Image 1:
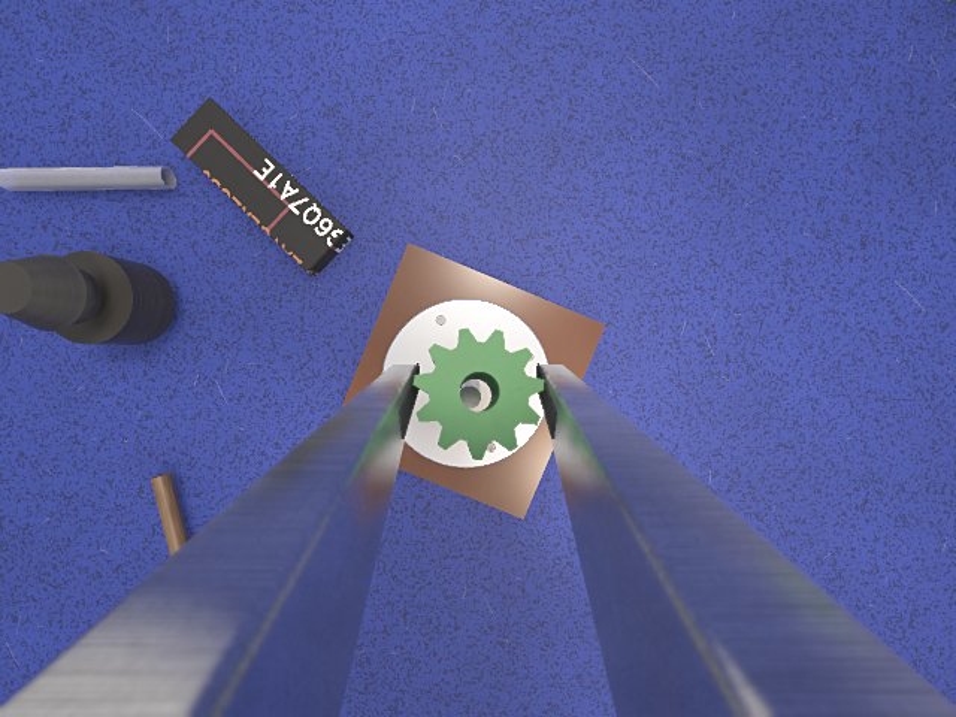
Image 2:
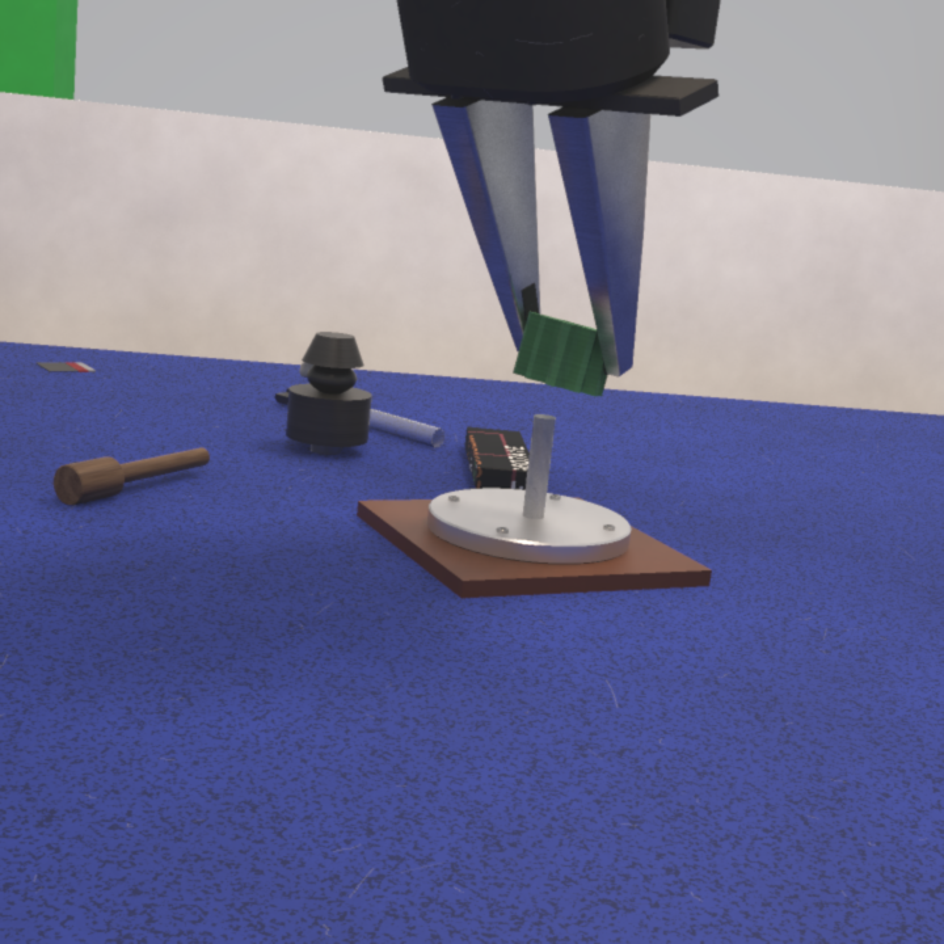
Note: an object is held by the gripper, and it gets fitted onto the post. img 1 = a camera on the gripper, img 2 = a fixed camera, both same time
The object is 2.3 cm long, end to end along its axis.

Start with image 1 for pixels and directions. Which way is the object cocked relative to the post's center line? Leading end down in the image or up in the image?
Down
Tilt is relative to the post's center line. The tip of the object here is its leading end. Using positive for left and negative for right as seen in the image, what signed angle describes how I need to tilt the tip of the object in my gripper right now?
-4°
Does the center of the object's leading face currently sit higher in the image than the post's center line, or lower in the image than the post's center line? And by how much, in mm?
Higher, 2.2 mm
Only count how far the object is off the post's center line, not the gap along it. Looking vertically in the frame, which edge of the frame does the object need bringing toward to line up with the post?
The bottom edge
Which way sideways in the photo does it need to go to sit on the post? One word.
left
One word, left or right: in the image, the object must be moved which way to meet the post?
left
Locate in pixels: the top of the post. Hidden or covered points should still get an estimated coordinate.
(469, 397)
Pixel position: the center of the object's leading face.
(474, 395)
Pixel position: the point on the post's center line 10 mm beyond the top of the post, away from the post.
(468, 401)
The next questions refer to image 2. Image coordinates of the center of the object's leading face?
(556, 384)
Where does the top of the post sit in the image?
(544, 416)
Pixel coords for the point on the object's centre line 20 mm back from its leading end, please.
(571, 332)
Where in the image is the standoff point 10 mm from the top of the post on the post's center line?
(547, 390)
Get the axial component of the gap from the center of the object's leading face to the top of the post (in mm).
12.7 mm
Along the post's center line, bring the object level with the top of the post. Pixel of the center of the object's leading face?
(552, 417)
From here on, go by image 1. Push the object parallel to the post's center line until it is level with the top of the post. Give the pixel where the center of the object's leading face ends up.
(475, 391)
